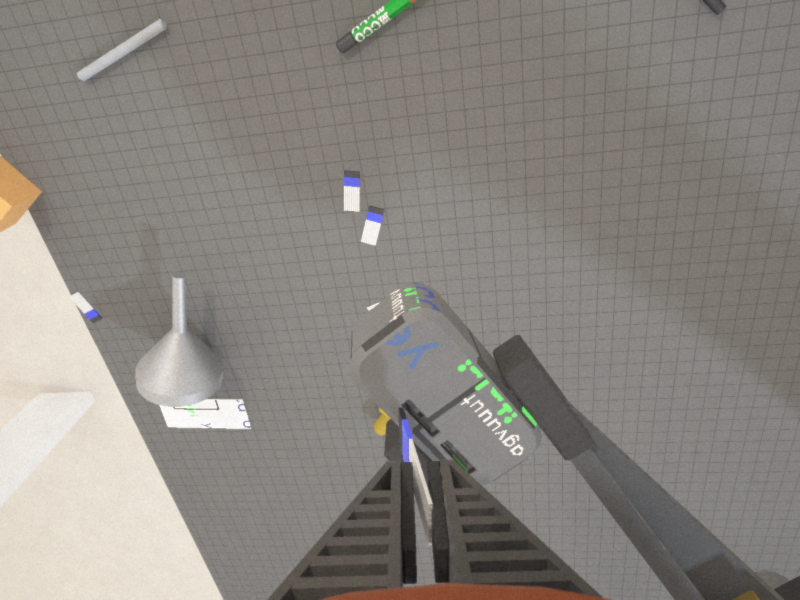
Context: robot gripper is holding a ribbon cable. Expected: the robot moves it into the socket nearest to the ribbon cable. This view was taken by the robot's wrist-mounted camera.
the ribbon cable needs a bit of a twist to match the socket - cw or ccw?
ccw
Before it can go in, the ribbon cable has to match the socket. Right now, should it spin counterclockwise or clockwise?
counterclockwise
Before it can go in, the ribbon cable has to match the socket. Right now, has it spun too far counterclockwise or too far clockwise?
clockwise
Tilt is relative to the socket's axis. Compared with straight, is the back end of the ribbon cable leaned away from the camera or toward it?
Away from the camera
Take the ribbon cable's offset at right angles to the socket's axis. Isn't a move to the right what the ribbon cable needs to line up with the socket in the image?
Yes
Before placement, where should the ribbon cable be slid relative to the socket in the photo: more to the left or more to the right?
It should be slid more to the right.
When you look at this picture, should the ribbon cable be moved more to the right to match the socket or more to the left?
right
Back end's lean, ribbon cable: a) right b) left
a
